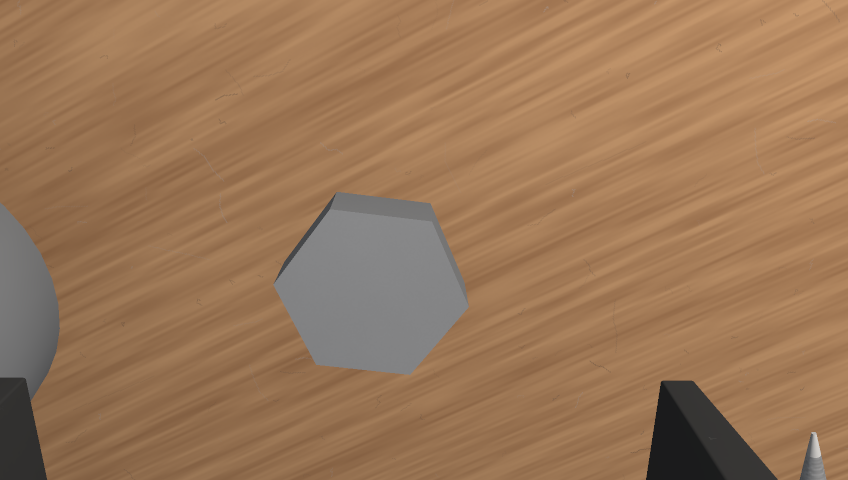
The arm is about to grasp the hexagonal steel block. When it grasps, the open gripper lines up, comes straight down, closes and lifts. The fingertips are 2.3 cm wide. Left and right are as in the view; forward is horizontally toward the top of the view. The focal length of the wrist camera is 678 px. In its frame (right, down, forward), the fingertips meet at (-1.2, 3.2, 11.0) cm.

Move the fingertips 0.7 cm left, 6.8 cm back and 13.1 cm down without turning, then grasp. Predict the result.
A finger catches its edge, and pushes it aside.
